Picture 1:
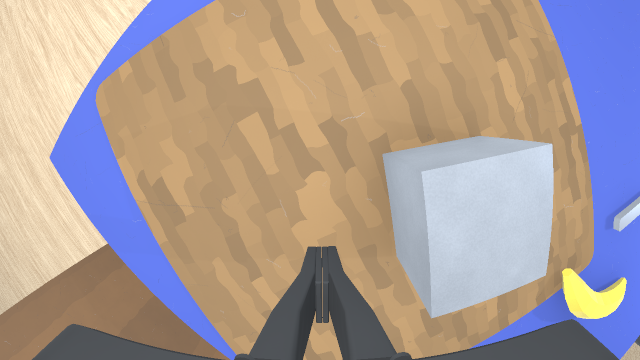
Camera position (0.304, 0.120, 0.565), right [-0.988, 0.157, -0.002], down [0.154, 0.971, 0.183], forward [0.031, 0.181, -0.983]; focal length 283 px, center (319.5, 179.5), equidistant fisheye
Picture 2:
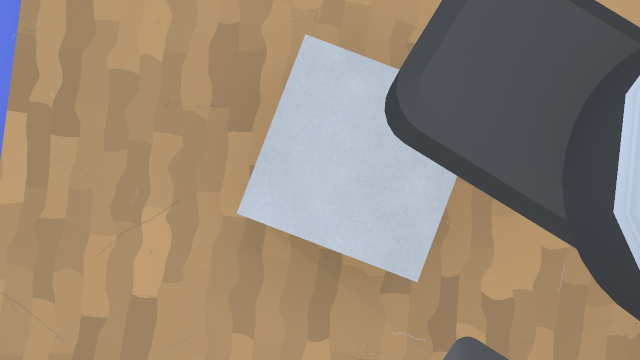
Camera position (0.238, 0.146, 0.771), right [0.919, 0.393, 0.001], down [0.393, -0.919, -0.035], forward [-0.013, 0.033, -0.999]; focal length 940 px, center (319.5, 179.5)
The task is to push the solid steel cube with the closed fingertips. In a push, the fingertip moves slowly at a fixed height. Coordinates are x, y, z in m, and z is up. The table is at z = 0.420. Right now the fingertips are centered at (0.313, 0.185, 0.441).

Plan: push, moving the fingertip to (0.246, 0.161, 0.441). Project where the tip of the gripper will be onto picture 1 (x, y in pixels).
(450, 196)

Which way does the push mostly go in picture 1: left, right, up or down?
right

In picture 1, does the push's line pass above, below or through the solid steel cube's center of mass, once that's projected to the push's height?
Above it

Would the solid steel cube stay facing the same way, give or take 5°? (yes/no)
no
